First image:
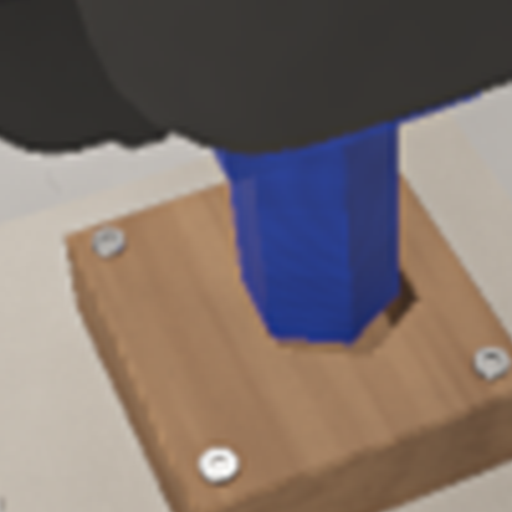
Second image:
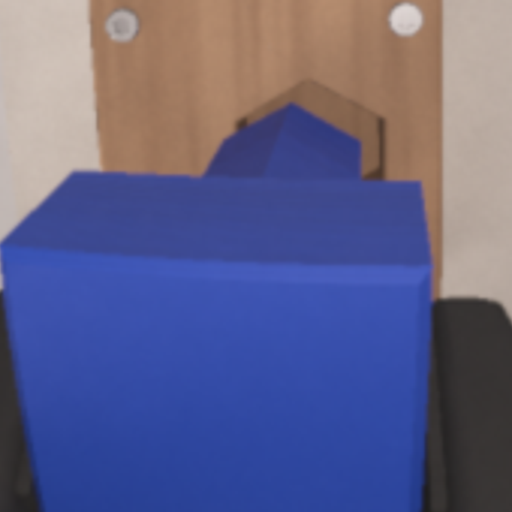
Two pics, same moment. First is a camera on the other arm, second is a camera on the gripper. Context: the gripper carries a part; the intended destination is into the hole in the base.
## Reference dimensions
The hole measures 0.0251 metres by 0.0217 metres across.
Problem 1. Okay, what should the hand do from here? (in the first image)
Tilt the part's back end 2° right, pivoting on its tip. Shift the part 1.9 mm right and 2.1 mm to the far side. Then push it straight in.

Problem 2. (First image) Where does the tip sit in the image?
(320, 285)

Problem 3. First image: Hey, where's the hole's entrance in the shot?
(333, 290)

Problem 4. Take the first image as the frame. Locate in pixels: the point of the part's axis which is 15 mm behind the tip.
(315, 218)

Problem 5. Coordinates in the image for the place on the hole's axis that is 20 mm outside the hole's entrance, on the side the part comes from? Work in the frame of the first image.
(334, 198)

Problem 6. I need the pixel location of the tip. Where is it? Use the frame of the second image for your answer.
(292, 177)

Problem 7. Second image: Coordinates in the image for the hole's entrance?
(310, 162)

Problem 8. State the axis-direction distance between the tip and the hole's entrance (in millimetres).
3.7

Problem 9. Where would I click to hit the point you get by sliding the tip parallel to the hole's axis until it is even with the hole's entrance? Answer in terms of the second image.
(293, 170)

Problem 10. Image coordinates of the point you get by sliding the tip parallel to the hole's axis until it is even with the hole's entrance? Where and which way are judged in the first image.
(320, 301)

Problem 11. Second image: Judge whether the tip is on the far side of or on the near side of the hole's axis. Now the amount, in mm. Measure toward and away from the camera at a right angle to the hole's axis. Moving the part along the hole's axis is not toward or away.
1.4 mm to the far side
